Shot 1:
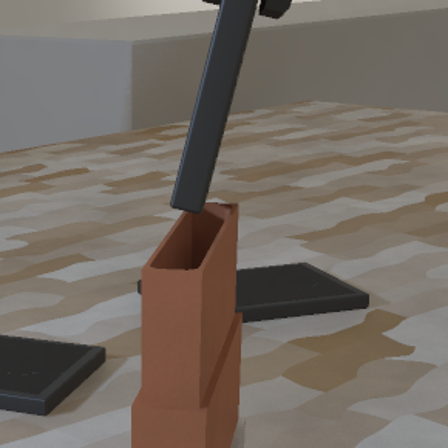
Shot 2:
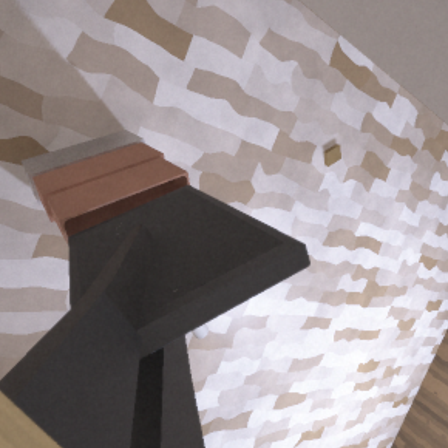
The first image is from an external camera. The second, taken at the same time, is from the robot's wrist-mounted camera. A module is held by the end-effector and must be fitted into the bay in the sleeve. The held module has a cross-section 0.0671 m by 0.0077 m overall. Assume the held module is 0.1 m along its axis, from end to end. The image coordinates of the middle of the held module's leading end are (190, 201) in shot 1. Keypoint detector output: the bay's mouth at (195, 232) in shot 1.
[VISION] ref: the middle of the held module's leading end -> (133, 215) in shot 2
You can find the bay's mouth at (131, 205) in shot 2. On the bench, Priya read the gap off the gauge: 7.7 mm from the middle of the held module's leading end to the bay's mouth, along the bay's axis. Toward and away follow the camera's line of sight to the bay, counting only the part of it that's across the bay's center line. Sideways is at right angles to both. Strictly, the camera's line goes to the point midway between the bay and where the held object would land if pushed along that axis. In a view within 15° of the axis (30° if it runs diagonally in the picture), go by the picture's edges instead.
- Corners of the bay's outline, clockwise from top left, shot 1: (193, 203), (234, 204), (197, 270), (147, 268)
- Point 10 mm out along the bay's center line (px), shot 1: (196, 194)
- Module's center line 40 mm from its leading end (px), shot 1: (231, 42)
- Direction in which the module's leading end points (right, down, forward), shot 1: [-0.21, 0.94, 0.26]
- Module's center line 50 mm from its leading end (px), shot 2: (157, 247)
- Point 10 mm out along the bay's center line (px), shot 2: (138, 212)
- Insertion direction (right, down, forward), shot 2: [-0.50, -0.27, 0.82]
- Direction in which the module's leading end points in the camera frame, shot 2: [-0.31, -0.13, 0.94]
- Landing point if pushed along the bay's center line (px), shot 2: (128, 210)
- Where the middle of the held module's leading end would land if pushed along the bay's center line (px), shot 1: (189, 230)
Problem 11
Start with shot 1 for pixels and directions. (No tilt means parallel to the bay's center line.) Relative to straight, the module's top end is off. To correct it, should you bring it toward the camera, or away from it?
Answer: toward
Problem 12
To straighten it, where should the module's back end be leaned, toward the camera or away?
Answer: It should be leaned toward the camera.
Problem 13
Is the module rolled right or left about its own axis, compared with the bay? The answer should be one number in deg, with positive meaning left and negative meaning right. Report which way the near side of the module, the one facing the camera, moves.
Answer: -6
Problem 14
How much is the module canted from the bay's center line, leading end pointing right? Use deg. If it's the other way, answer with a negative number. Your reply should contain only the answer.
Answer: -13
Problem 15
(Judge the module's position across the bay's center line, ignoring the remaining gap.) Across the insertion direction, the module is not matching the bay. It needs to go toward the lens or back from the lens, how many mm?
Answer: Toward the lens, 2.6 mm.
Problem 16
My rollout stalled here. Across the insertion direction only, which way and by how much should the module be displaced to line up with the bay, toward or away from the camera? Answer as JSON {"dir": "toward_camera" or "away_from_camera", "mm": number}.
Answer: {"dir": "toward_camera", "mm": 2.6}
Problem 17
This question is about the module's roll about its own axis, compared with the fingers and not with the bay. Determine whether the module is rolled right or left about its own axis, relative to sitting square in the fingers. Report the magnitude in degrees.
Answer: Left, 14°
